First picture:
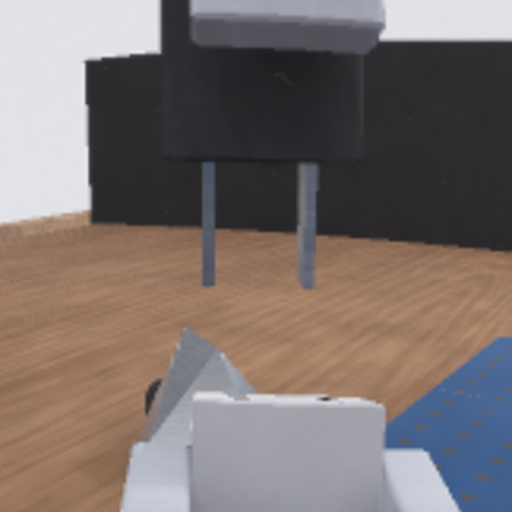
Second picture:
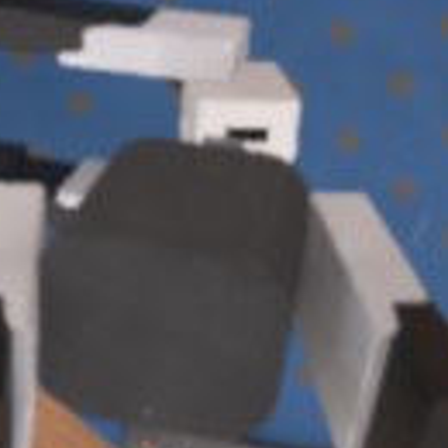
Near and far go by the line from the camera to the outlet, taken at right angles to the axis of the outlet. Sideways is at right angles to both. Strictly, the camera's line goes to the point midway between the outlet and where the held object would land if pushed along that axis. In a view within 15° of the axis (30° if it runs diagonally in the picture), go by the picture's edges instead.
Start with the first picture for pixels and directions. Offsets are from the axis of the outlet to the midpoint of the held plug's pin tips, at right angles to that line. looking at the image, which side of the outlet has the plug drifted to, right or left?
left
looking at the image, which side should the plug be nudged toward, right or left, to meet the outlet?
right
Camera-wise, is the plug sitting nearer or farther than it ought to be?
nearer
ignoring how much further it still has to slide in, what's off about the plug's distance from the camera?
it's too close
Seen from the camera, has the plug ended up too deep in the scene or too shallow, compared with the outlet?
Too shallow
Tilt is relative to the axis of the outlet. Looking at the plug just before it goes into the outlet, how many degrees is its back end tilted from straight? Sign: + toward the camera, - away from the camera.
+16°
